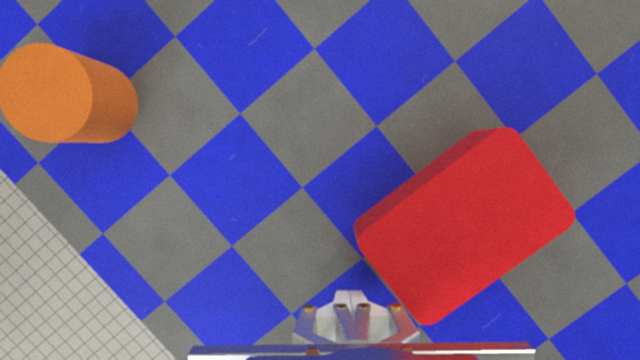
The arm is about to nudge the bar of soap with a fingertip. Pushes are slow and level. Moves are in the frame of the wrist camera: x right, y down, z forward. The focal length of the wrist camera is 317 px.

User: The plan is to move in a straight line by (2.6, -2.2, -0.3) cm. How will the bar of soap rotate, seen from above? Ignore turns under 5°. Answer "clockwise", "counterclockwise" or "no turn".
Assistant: no turn

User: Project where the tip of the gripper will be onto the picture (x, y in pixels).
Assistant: (398, 265)

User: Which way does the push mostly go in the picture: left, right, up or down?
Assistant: right
